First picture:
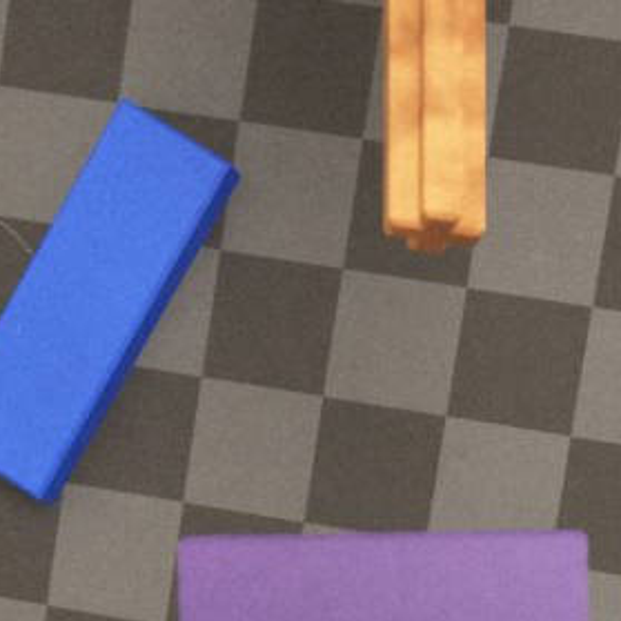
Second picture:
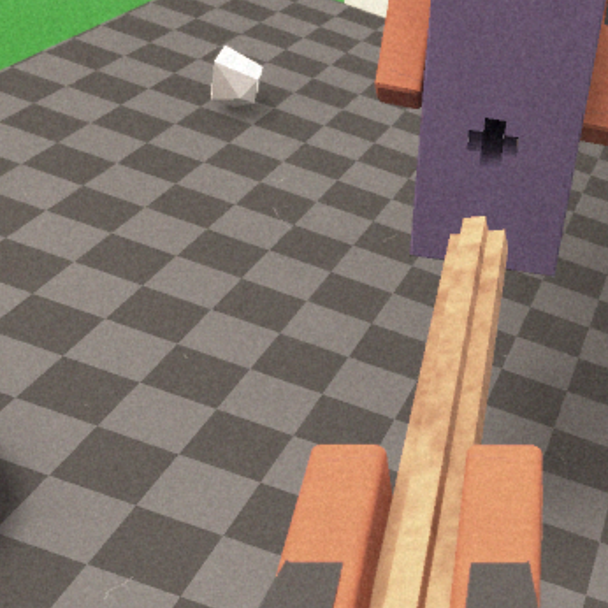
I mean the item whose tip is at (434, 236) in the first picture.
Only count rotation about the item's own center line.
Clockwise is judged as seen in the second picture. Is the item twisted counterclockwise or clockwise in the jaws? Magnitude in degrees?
7° counterclockwise
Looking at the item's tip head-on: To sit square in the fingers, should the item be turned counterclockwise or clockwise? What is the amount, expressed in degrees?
7° counterclockwise
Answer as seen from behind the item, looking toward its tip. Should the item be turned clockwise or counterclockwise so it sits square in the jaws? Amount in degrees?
7° clockwise
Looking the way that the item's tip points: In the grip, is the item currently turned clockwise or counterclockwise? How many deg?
7° counterclockwise
